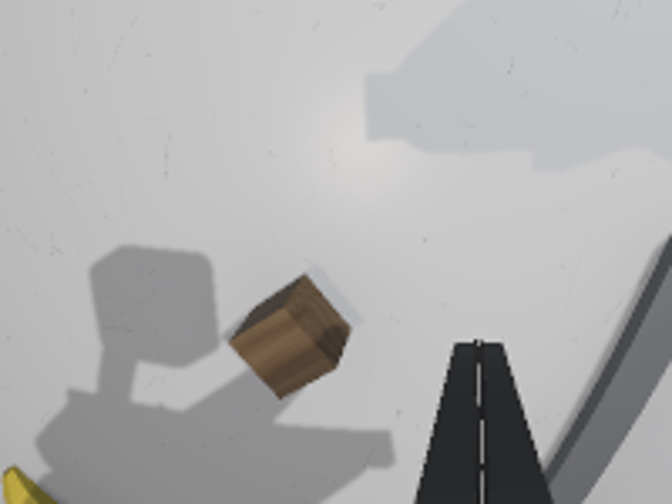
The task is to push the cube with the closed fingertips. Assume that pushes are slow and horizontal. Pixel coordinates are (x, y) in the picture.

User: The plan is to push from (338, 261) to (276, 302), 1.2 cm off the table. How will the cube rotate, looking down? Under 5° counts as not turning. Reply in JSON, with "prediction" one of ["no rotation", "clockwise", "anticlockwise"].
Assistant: {"prediction": "anticlockwise"}
